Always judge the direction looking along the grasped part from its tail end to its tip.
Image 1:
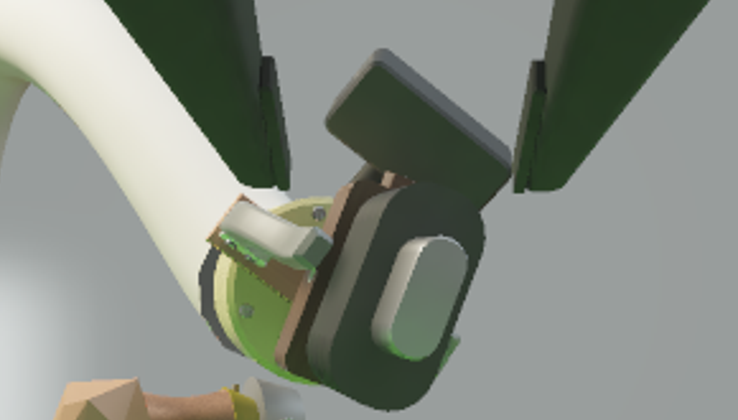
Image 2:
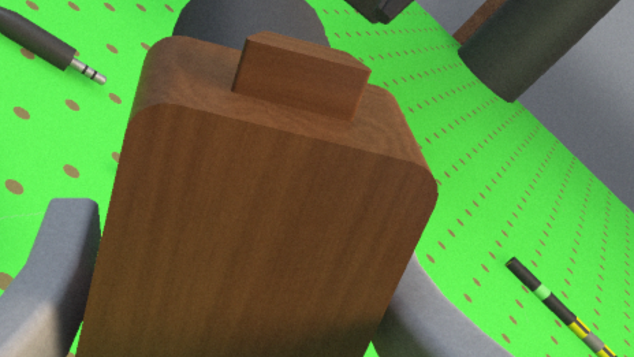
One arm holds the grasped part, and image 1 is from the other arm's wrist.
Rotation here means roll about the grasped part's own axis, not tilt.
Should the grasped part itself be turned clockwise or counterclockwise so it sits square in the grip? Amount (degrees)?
15 deg counterclockwise
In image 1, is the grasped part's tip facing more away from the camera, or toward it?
Toward
